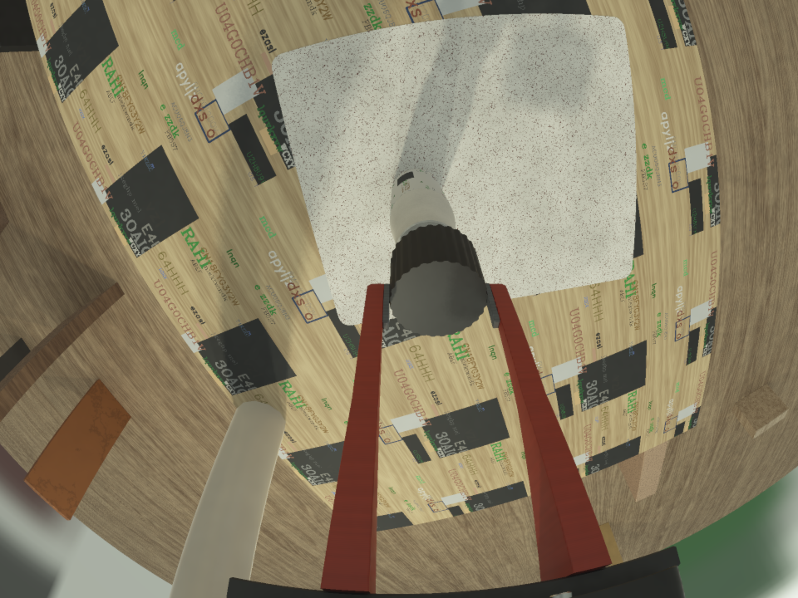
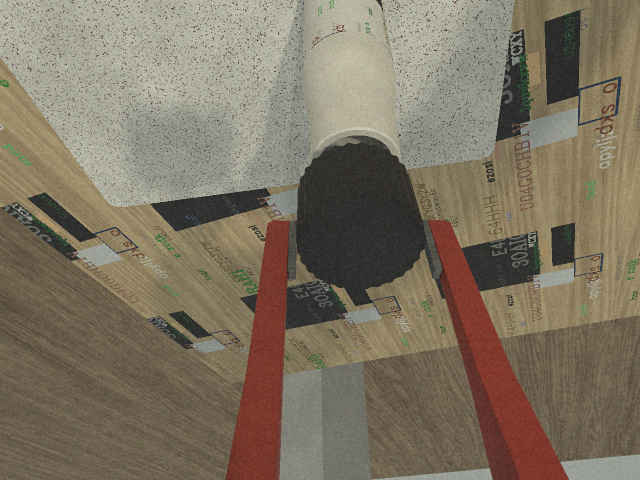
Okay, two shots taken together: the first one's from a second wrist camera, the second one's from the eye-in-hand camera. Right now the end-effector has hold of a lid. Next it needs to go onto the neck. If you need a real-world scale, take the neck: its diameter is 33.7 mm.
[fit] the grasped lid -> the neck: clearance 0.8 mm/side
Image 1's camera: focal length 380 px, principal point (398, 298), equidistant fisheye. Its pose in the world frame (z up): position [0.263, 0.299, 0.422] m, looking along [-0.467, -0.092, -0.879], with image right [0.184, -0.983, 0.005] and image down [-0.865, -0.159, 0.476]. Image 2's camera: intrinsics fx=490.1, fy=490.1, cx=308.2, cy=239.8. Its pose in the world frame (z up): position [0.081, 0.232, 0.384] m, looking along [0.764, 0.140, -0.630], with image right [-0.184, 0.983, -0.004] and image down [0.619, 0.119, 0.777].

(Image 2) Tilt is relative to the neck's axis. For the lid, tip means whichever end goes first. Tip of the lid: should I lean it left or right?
Right.
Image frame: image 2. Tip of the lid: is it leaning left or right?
Left.
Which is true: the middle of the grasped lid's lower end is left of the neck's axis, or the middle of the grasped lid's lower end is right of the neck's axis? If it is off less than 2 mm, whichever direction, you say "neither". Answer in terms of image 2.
neither
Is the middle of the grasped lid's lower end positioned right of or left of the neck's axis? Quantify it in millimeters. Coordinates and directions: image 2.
1.3 mm left
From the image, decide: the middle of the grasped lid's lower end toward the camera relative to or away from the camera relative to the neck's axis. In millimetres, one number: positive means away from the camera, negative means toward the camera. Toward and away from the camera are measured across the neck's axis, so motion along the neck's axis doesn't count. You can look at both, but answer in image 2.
0.7
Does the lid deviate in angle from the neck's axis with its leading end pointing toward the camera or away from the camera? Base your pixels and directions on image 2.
away
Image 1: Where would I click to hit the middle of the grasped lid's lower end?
(433, 262)
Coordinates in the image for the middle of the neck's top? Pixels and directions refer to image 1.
(429, 253)
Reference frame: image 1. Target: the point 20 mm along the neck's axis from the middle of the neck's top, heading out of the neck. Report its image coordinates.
(432, 269)
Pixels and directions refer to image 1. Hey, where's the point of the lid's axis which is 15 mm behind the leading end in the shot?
(436, 282)
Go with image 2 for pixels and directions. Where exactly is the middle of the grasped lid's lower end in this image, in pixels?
(354, 192)
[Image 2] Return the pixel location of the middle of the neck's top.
(355, 164)
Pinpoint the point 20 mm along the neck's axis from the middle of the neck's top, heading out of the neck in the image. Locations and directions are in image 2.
(358, 204)
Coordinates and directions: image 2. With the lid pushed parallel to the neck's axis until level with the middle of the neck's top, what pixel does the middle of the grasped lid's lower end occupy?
(352, 166)
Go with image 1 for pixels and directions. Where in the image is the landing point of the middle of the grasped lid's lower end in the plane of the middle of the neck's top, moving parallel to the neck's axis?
(431, 251)
